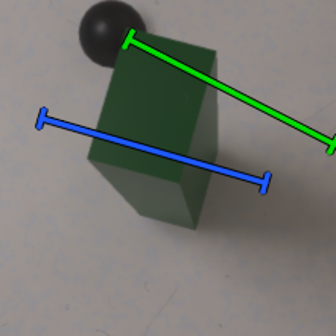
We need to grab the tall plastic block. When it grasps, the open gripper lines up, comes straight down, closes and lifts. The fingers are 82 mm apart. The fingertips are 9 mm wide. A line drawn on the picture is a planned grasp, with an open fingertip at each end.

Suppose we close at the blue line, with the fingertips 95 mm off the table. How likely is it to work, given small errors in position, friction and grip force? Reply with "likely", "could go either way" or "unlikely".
likely
